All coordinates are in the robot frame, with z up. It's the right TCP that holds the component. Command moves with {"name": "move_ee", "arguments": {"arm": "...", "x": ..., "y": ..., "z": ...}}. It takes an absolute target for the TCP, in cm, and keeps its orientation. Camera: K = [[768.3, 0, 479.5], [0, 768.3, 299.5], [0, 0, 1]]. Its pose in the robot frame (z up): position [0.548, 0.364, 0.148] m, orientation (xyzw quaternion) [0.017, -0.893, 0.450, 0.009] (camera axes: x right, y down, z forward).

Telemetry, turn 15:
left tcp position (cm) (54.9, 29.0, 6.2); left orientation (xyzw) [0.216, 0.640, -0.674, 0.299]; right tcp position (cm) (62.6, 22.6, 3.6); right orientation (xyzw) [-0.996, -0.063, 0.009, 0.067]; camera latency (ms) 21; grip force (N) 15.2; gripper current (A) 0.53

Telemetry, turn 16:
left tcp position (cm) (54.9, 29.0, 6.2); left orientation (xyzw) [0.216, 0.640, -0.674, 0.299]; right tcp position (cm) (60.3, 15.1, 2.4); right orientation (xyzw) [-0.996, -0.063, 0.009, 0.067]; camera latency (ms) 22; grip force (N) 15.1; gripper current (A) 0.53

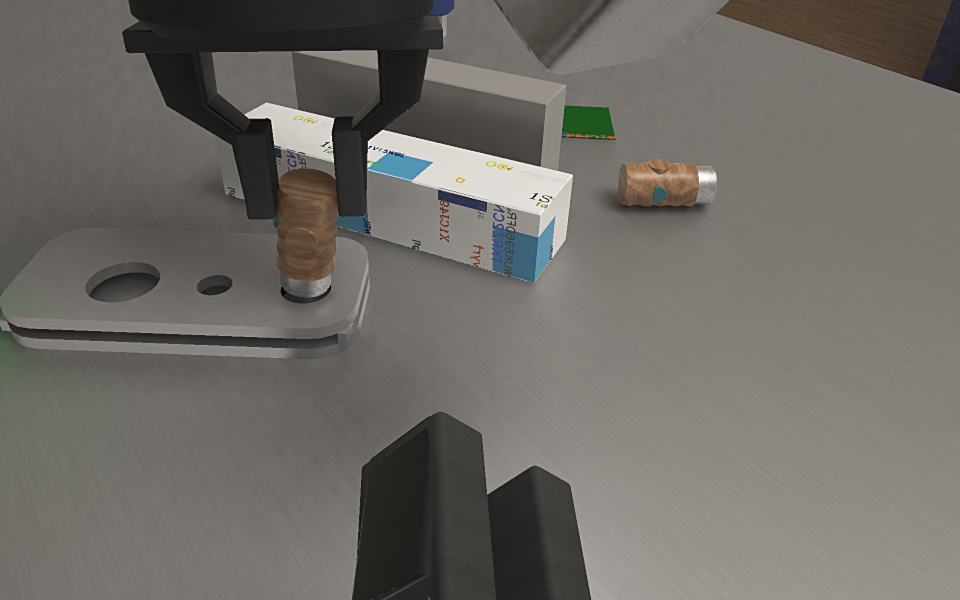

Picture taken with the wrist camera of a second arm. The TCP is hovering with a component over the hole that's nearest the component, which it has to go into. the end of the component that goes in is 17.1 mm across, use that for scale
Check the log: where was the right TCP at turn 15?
(62.6, 22.6, 3.6)
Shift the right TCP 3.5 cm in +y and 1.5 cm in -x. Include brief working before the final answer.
Now at (60.3, 15.1, 2.4)
Move by (-1.5, 3.5, 0.0)
x: 60.3 - 1.5 = 58.8
y: 15.1 + 3.5 = 18.6
z: 2.4 + 0.0 = 2.4
Final answer: {"name": "move_ee", "arguments": {"arm": "right", "x": 58.8, "y": 18.6, "z": 2.4}}
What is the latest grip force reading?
15.1 N
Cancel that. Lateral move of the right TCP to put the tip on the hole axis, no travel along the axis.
{"name": "move_ee", "arguments": {"arm": "right", "x": 60.3, "y": 15.0, "z": 2.4}}
